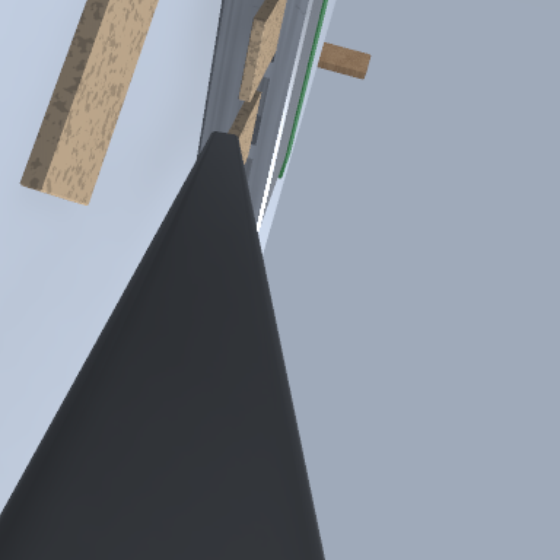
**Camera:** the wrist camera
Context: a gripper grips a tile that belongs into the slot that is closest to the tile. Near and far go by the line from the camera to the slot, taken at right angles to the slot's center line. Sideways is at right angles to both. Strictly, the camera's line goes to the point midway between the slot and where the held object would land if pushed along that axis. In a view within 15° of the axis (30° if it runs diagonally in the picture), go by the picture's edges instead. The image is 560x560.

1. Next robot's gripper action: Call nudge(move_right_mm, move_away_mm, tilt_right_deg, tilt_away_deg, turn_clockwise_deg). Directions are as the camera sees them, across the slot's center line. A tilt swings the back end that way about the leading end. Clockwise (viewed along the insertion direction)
nudge(0.0, 0.0, 0, 0, 0)
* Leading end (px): (249, 123)
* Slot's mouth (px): (255, 111)
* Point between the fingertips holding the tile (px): (214, 190)
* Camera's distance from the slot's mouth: 17.0 cm
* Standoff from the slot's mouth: 6.0 mm
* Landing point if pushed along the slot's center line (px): (255, 111)
